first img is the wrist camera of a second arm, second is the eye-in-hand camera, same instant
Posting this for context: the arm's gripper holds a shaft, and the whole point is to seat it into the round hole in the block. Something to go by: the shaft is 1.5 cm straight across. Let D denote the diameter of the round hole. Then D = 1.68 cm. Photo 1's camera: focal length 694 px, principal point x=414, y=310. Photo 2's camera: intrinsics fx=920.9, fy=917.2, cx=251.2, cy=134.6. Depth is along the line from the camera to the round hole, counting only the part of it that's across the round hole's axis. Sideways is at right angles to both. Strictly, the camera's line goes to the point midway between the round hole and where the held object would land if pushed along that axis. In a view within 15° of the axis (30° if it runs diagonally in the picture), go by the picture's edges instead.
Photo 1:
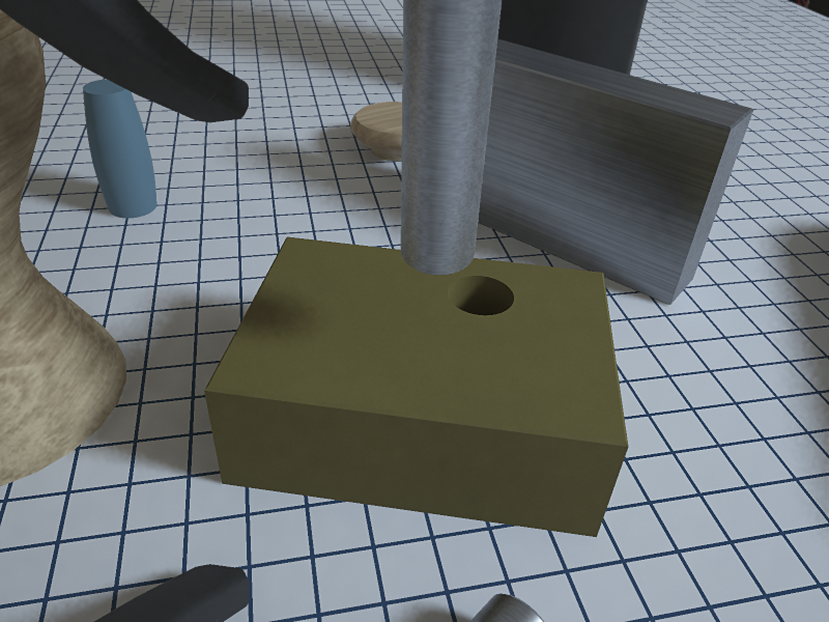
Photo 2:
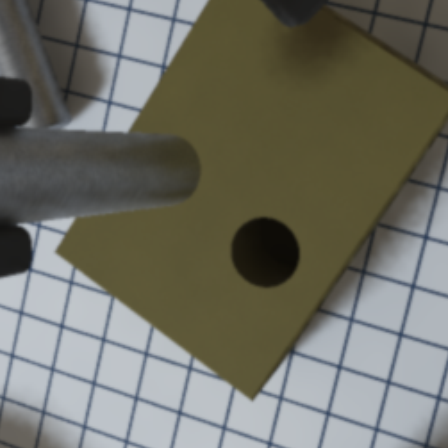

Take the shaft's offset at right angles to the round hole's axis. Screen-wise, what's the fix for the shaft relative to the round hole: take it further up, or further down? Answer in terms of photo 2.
Take it further down on the screen.

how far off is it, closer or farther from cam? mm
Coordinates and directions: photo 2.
farther, 3 mm

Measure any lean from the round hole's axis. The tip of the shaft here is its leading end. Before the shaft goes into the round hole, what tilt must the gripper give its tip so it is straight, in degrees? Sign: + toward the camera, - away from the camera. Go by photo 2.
-3°

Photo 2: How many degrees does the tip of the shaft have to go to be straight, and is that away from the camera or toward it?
3°, away from the camera

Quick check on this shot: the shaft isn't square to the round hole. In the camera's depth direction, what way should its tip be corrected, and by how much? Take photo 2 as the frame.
Away from the camera, 3°

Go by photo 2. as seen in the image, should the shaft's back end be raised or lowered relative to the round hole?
it should be lowered.
